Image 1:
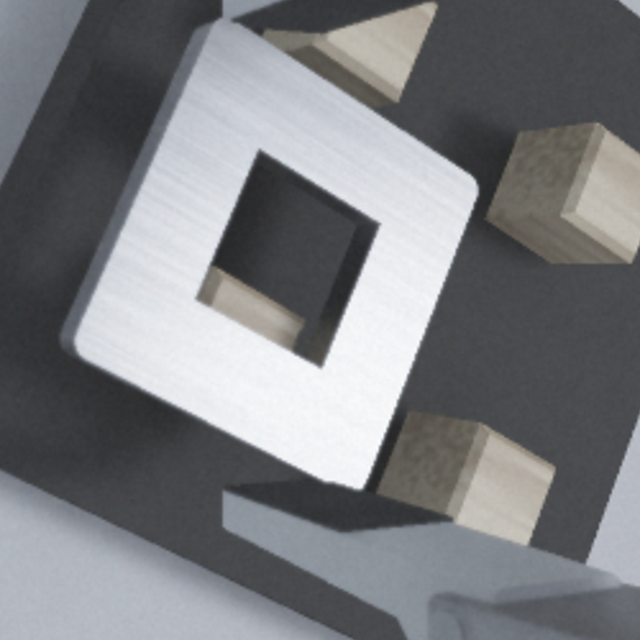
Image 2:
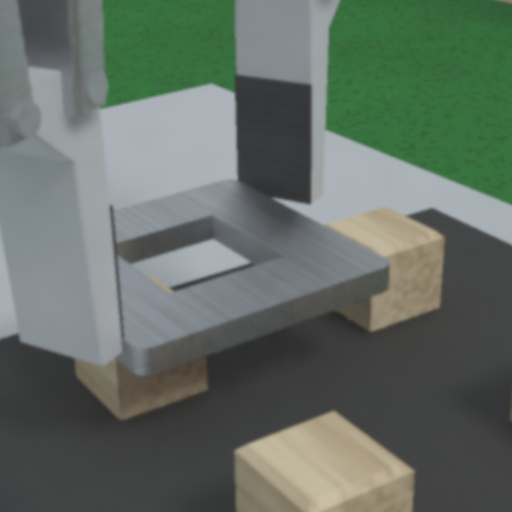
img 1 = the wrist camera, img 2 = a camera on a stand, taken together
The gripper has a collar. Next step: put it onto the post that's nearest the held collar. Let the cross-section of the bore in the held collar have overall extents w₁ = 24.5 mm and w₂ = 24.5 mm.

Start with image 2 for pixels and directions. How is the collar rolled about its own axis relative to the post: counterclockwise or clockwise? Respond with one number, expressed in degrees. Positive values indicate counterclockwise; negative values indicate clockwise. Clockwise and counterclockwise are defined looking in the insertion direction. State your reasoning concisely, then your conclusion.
Across its leading end, its midline runs from (67, 316) to (306, 240)
Matched to the post, that would run from (66, 316) to (308, 241)
So it's rolled about 1° counterclockwise
Answer: 1
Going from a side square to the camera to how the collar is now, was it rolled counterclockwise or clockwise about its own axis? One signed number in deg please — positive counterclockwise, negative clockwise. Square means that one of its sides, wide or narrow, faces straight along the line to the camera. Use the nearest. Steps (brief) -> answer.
Across its leading end, its midline runs from (67, 316) to (306, 240)
Square to the camera, that would run from (54, 283) to (334, 269)
So it's rolled about 31° counterclockwise
Answer: 31
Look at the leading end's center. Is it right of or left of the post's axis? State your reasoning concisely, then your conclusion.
Leading end at (194, 276), post at (135, 302)
Gap along the axis ≈ 0.3 mm
Pushed straight on, it lands at (194, 278)
Its miss has a component of 60.2 px right
Scale that way ≈ 5.32 px/mm
Offset = 60.2 / 5.32 = 11.3 mm
Answer: right
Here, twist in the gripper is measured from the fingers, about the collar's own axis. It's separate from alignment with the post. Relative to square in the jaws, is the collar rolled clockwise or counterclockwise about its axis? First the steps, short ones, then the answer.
Across its leading end, its midline runs from (67, 316) to (306, 240)
Square in the fingers, that would run from (112, 338) to (262, 225)
So it's rolled about 26° clockwise
Answer: clockwise
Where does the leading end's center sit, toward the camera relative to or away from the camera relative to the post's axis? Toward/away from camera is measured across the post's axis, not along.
away
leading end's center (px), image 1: (268, 260)
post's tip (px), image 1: (242, 349)
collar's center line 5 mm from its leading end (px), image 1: (289, 260)
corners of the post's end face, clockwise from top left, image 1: (222, 278), (301, 324), (262, 418), (181, 374)
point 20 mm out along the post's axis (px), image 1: (330, 360)
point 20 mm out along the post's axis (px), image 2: (127, 201)
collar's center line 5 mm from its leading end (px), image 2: (192, 253)
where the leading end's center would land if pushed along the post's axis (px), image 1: (267, 260)
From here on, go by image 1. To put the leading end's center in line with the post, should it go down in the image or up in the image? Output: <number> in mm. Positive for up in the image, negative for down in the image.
-13.7
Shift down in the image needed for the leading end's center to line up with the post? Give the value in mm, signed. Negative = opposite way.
13.7
